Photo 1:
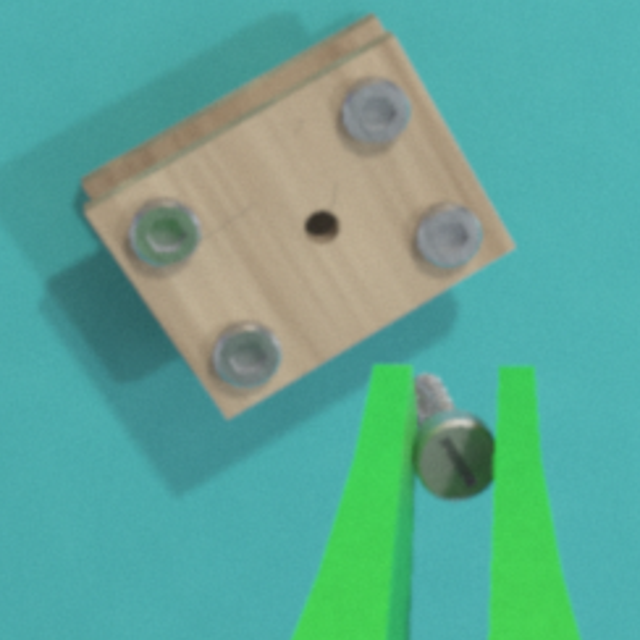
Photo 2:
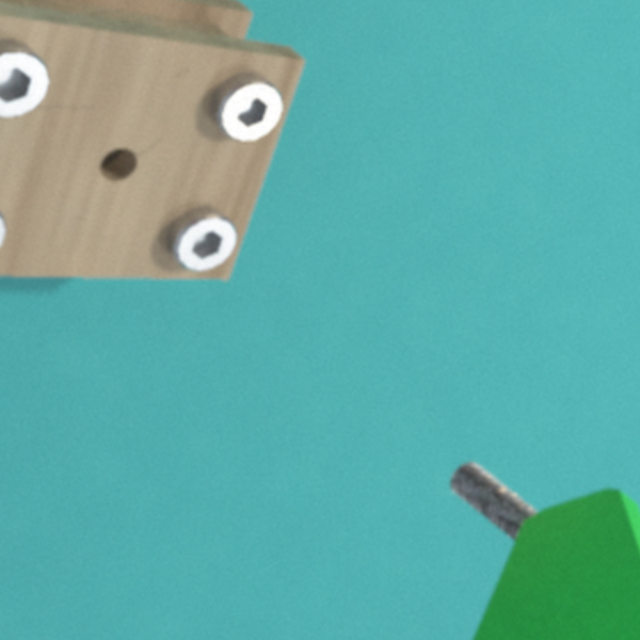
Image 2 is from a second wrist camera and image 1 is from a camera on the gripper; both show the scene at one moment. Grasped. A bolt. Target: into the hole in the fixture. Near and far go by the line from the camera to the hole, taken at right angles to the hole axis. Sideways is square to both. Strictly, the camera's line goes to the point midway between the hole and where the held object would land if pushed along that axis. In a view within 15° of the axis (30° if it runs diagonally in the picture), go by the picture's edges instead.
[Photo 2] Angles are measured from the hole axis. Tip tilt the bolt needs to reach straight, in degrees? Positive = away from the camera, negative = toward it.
-5°
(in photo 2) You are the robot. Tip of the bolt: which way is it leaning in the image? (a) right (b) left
b
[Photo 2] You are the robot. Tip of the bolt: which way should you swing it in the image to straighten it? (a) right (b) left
a
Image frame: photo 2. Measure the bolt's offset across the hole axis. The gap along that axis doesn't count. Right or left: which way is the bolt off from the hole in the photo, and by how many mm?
Right, 3 mm
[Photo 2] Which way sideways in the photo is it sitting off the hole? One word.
right
